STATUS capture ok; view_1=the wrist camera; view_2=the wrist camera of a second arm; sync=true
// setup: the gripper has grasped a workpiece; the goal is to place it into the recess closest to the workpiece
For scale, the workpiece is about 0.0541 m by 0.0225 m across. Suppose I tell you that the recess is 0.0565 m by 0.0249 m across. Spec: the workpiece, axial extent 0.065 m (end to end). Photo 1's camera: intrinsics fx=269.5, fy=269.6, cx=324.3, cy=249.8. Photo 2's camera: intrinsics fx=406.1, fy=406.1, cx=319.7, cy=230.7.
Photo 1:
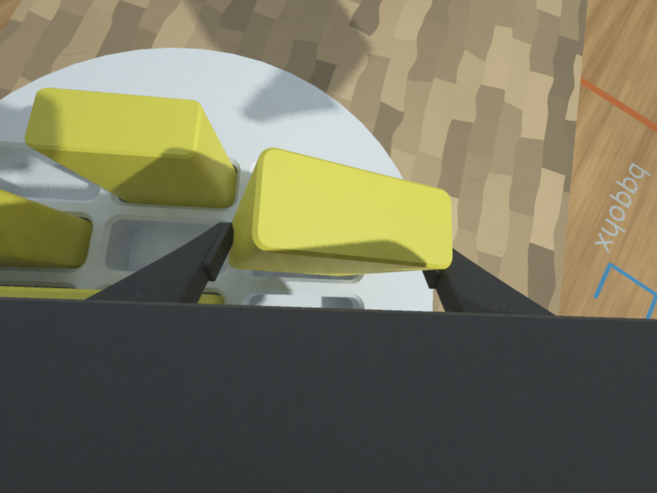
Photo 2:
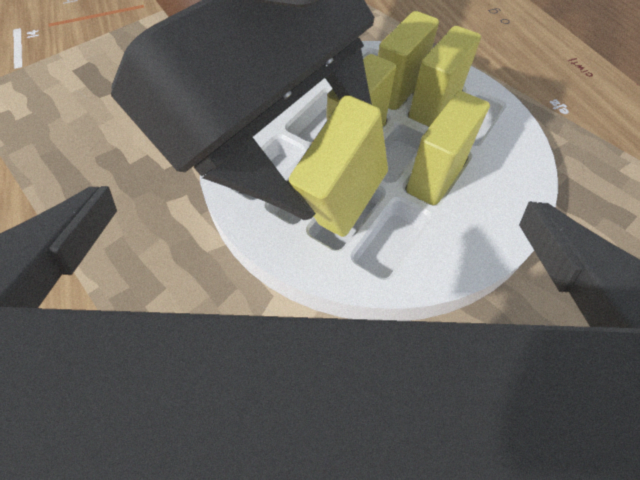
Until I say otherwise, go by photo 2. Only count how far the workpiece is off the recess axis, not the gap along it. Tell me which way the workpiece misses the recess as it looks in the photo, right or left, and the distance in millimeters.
Right, 3 millimeters
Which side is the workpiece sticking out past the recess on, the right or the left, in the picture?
right
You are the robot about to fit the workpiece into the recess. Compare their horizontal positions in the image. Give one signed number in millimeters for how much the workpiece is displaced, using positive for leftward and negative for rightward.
-3 mm
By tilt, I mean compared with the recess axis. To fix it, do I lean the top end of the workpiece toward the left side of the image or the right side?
Right side
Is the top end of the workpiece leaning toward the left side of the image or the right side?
Left side
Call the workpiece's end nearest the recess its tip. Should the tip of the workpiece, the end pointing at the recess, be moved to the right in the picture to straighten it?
No
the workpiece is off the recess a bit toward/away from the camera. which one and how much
away, 5 mm
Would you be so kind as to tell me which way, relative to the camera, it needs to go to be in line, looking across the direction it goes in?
Toward the camera
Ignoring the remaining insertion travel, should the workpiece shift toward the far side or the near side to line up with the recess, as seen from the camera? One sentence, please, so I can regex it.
It should shift toward the near side.
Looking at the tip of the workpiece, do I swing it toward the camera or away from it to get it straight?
Toward
